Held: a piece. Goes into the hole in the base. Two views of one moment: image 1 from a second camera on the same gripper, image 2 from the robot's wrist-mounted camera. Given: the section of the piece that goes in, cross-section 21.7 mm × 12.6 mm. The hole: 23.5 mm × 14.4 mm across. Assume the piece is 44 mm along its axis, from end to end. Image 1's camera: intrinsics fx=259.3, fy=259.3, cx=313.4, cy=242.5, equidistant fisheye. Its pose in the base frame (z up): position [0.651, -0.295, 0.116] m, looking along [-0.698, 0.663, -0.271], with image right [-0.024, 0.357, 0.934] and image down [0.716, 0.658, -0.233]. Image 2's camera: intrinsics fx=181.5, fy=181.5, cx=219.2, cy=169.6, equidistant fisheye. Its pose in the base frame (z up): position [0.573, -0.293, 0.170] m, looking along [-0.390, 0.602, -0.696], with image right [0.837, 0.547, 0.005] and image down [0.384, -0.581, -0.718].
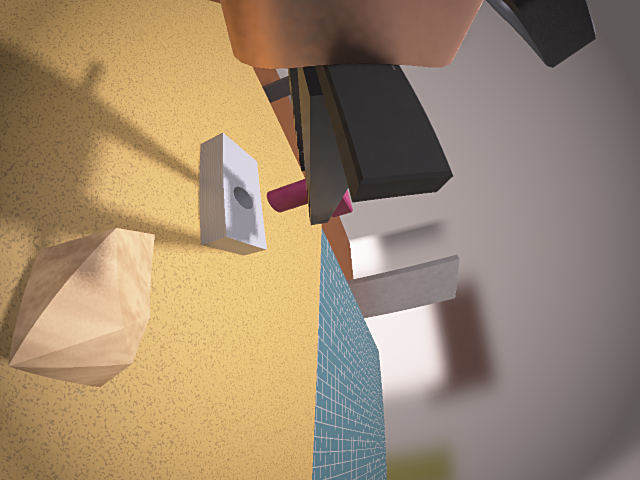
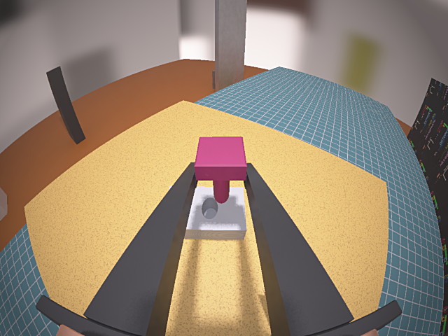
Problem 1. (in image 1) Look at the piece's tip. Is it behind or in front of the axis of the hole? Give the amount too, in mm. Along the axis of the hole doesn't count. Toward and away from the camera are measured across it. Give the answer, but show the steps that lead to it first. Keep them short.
Image 1: tip at [274, 202], hole at [243, 198]
Image 2: tip at [221, 192], hole at [209, 207]
Let g be the gap along the axis, d the offset away from image 1's camera, and s the offset downward in image 1
s ≈ 9.0 mm
In image 1 it looks 16.8 mm out along the axis: 0.88 g + 0.47 d - 0.01 s = 16.8
In image 2 it looks 11.3 mm out along the axis: 0.56 g + 0.77 d + 0.3 s = 11.3
Solving: g = 21.6 mm, d = -4.6 mm
Answer: 4.6 mm in front
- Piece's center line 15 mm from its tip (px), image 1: [296, 194]
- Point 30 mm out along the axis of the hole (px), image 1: [284, 183]
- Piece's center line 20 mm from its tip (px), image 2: [221, 175]
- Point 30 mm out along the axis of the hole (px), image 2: [208, 185]
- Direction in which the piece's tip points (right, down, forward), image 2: [0.02, 0.72, 0.69]
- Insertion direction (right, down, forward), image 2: [0.00, 0.72, 0.70]
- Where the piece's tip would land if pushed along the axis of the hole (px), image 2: [221, 207]
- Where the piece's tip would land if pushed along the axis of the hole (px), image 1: [245, 212]
